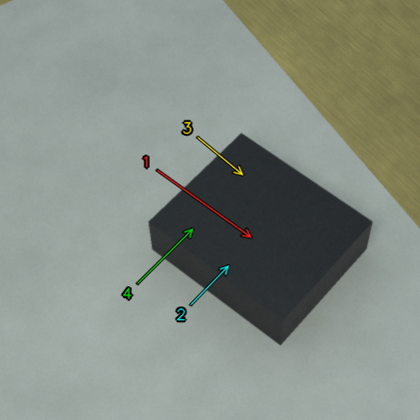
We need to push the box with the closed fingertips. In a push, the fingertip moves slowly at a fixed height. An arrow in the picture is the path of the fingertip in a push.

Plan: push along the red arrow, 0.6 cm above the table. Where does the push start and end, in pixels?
From (157, 170) to (250, 236)

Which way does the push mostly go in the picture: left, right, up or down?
right

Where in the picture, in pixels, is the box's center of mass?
(260, 235)

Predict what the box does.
It slides along with almost no turn.
